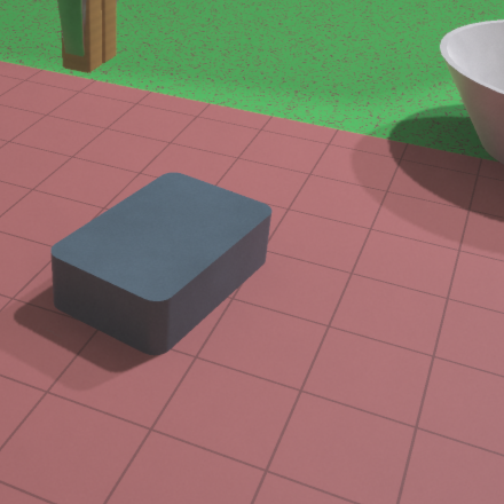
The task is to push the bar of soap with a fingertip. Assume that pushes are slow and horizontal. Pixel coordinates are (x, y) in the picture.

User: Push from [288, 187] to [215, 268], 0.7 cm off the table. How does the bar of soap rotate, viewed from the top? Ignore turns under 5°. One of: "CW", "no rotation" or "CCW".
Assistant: CW
